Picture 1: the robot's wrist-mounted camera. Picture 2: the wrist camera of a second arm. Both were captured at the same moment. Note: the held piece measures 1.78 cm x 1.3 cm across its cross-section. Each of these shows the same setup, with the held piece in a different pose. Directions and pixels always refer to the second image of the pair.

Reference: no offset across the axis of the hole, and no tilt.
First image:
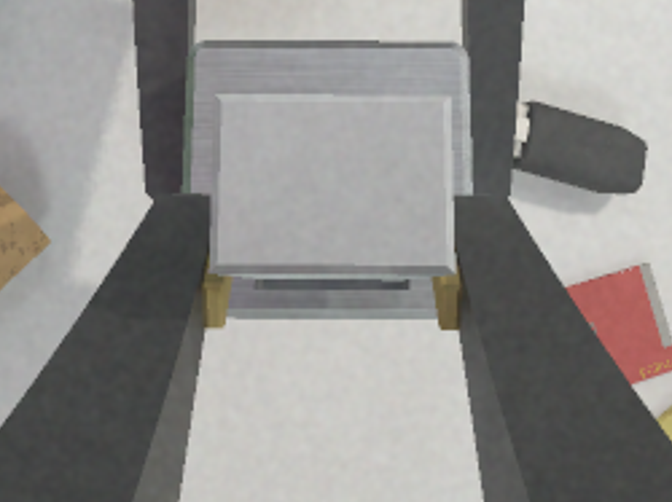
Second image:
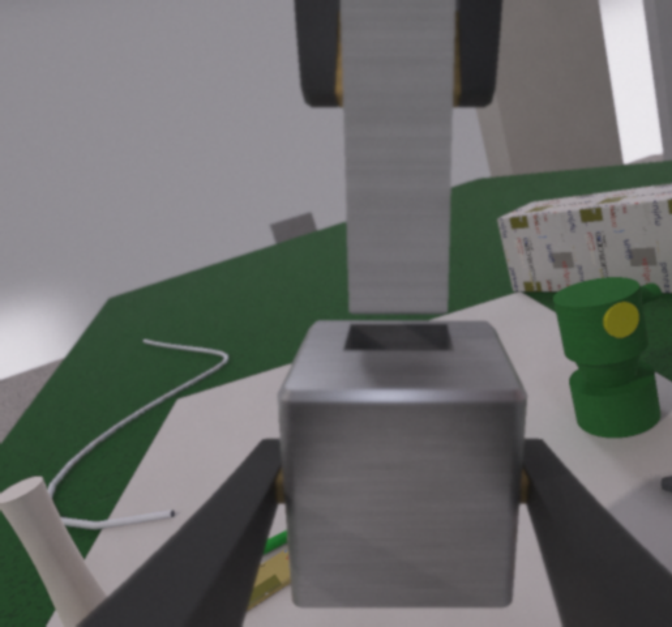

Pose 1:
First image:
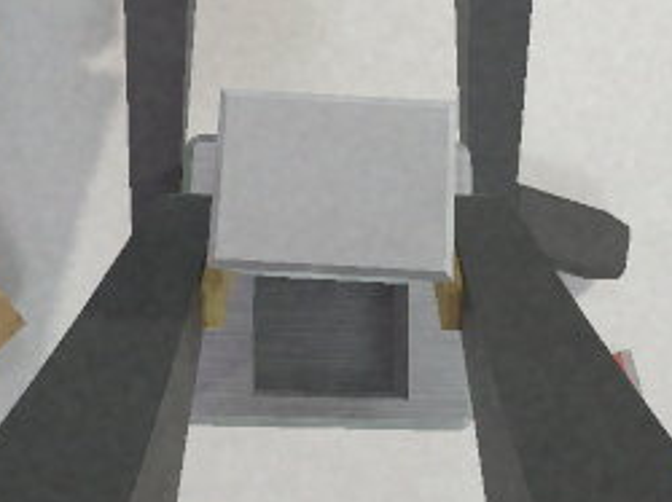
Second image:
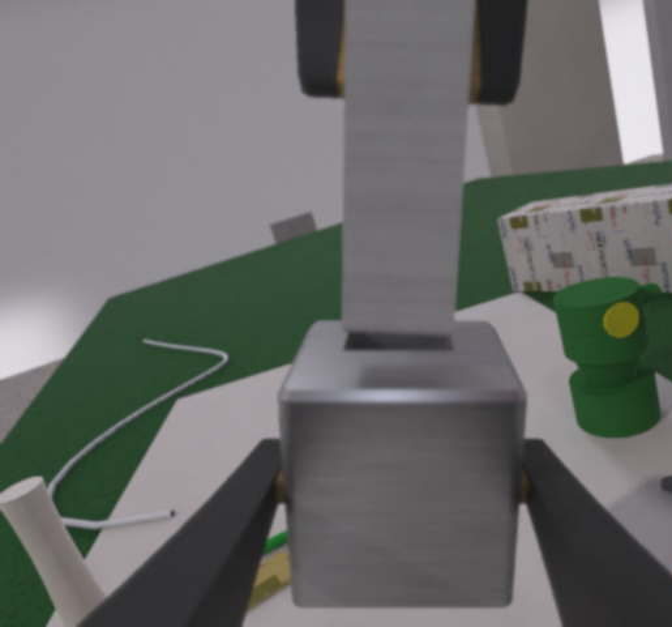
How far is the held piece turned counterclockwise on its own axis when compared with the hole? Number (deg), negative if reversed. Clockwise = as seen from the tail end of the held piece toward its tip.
-2
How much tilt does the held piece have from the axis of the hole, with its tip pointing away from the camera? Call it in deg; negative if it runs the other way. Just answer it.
-2
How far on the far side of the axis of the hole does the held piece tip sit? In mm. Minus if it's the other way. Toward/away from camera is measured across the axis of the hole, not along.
-12.9
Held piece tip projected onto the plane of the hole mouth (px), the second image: (399, 361)
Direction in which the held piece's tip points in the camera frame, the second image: [-0.04, 0.97, 0.25]

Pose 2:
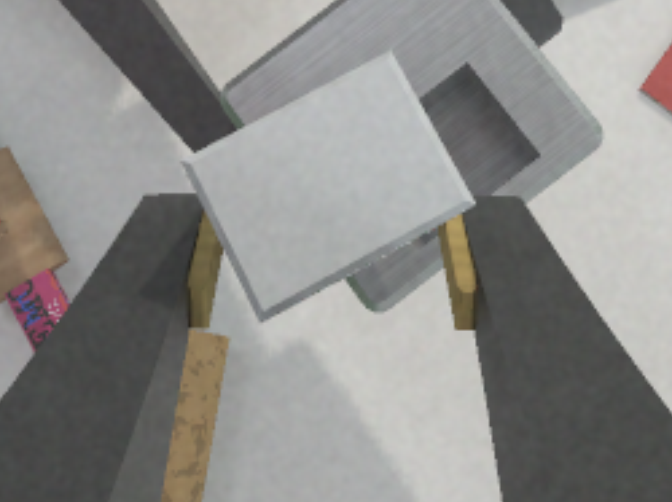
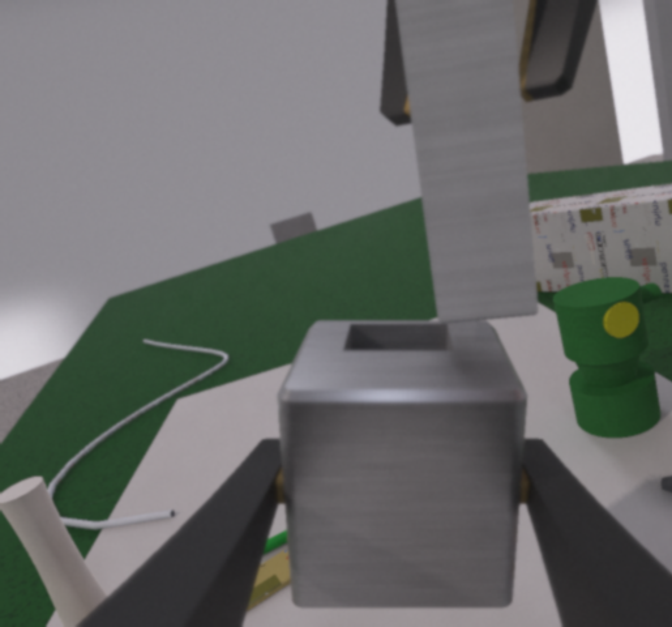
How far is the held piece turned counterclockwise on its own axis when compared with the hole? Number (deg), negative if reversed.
-9
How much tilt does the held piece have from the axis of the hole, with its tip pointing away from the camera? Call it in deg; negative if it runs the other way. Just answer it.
0
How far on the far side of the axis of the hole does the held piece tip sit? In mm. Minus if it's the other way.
0.0
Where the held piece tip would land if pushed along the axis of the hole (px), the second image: (486, 338)
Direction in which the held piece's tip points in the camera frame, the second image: [0.14, 0.95, 0.28]

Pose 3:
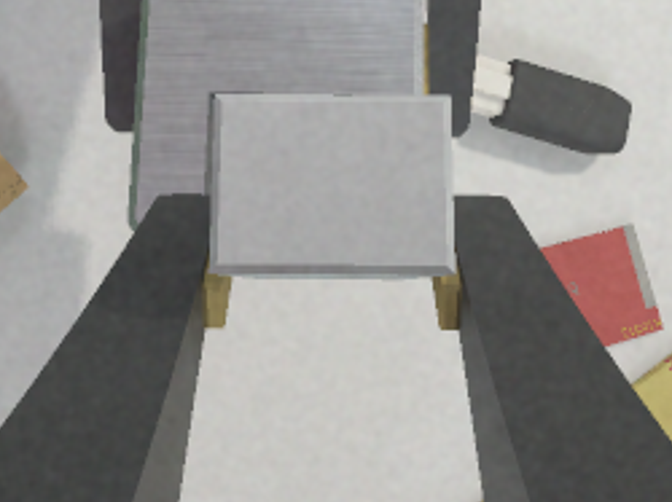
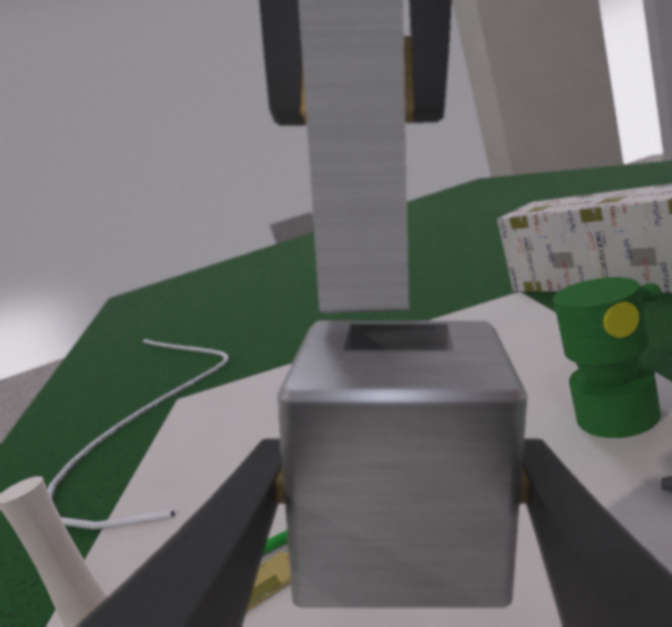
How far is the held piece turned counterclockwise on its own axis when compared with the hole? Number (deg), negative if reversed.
+1
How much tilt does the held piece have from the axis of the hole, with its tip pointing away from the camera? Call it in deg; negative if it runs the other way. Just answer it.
0
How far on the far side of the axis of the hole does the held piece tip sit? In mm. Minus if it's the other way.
+10.1
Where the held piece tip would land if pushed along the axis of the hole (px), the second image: (366, 321)
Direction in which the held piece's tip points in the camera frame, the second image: [0.02, 0.96, 0.29]

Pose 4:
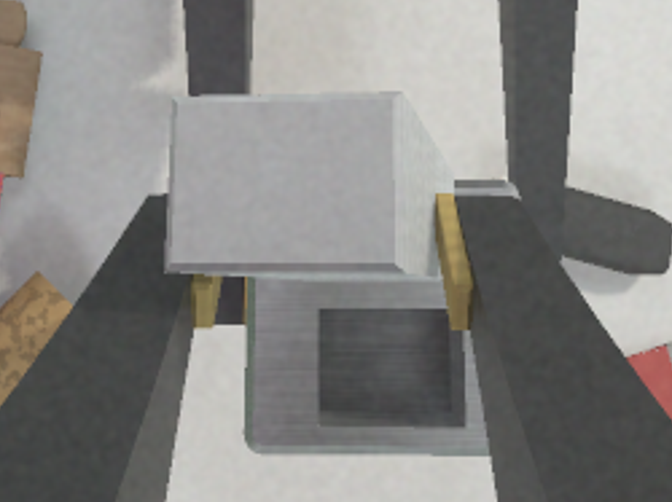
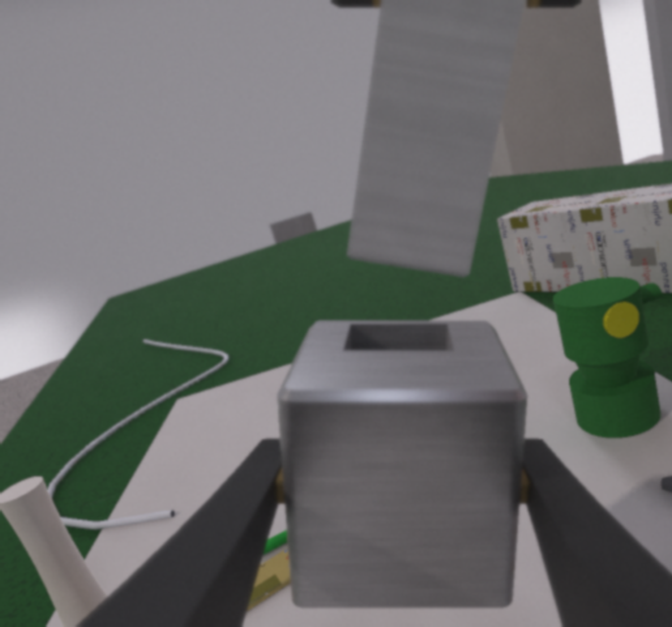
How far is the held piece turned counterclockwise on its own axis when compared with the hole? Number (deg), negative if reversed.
0
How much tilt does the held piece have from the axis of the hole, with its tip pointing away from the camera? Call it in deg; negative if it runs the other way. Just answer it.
0
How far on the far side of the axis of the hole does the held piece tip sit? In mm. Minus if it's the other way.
-17.9
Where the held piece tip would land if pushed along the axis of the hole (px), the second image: (406, 372)
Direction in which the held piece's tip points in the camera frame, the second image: [-0.16, 0.94, 0.29]

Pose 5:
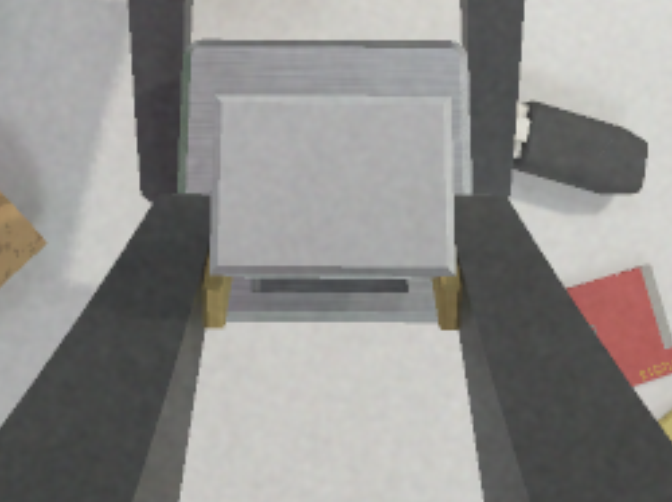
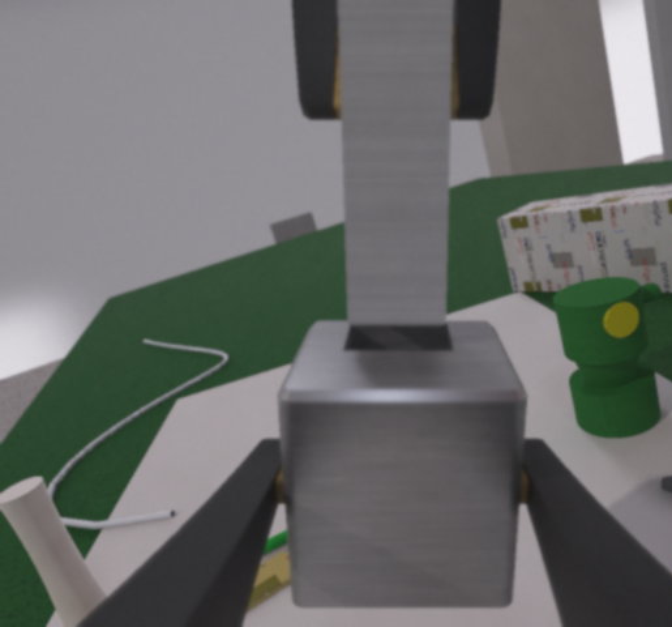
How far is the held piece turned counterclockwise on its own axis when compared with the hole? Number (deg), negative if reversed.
0
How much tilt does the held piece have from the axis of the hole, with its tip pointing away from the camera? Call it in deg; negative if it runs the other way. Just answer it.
0
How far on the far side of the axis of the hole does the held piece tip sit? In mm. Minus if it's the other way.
-0.4
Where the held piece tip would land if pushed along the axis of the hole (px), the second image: (397, 337)
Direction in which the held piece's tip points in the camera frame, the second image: [0.00, 0.96, 0.29]
